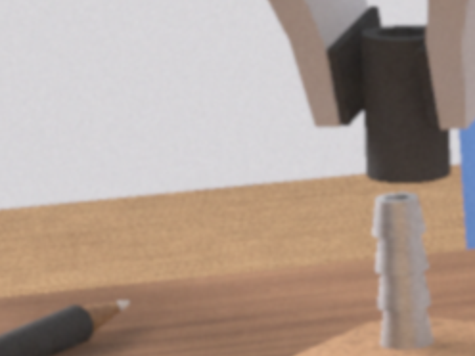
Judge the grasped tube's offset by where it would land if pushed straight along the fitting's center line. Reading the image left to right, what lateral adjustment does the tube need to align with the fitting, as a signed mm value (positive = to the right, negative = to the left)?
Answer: -2 mm
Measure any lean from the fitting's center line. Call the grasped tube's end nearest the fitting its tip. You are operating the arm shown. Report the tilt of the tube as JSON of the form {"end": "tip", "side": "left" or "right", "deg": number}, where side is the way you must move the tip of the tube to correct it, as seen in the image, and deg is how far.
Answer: {"end": "tip", "side": "right", "deg": 2.4}
